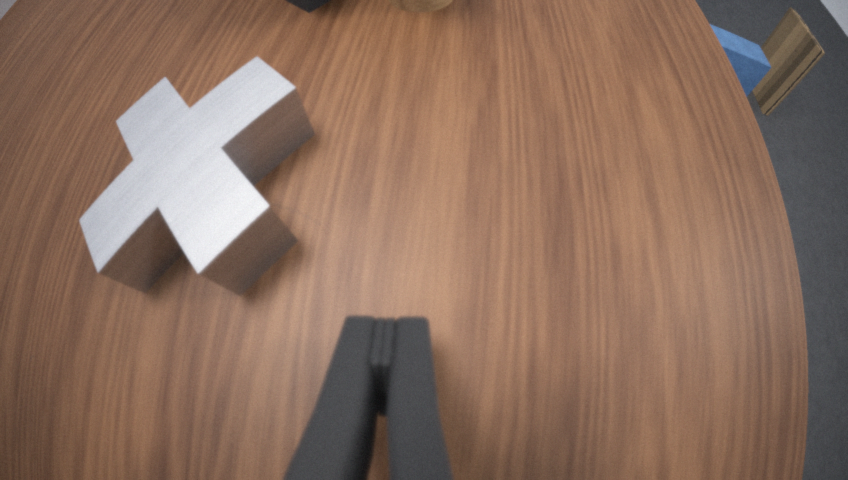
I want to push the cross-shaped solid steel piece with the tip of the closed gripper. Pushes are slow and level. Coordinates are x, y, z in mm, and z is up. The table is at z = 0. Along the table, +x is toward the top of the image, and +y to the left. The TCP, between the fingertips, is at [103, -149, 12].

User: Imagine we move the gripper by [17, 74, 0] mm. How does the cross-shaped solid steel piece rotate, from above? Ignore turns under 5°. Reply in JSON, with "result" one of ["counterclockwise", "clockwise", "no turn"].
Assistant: {"result": "clockwise"}
